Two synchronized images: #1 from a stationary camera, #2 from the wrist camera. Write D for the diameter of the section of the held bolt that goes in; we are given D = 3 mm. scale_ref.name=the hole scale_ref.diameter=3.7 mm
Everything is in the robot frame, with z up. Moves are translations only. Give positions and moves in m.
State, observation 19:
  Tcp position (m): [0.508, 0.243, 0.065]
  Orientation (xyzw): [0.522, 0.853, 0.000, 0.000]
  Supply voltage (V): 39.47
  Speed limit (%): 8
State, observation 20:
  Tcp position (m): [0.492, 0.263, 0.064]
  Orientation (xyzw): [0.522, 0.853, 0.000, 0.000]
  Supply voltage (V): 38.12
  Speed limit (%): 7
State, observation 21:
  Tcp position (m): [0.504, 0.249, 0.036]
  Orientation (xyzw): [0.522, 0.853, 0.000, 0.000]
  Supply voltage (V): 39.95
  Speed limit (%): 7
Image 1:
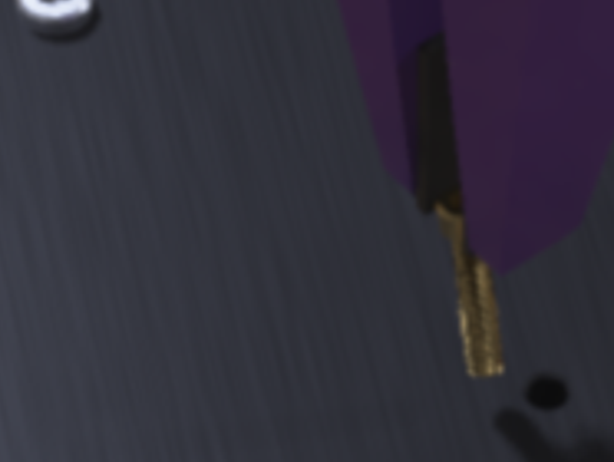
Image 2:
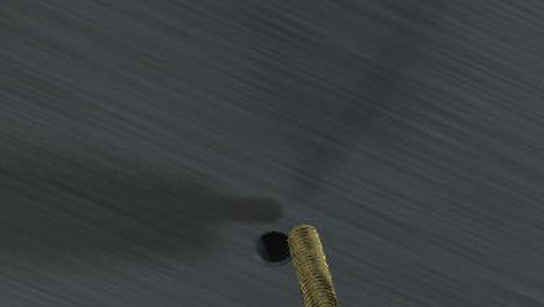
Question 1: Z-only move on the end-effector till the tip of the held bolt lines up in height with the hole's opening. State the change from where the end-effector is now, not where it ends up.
[0.000, 0.000, -0.004]

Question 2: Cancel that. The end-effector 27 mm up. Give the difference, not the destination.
[0.000, 0.000, 0.027]
